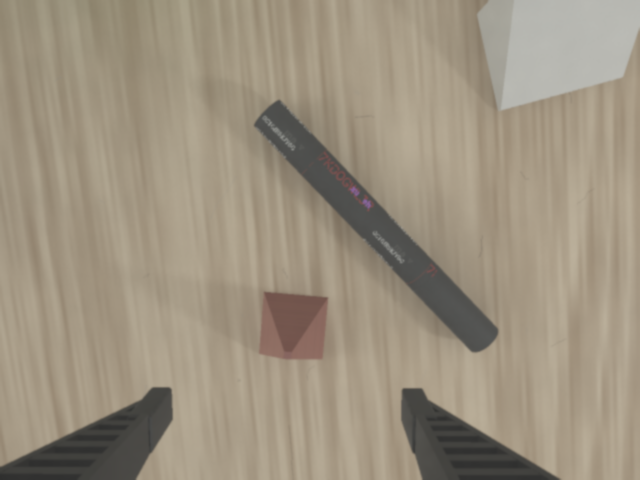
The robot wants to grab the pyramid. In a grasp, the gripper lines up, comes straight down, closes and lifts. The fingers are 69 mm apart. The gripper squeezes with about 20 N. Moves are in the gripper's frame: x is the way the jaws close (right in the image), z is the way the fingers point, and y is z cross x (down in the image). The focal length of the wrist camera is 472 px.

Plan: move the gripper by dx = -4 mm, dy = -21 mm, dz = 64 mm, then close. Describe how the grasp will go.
The fingers miss it, and close on air.

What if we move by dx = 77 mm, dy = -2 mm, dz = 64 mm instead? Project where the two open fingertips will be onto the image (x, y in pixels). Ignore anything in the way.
(395, 332) and (553, 332)
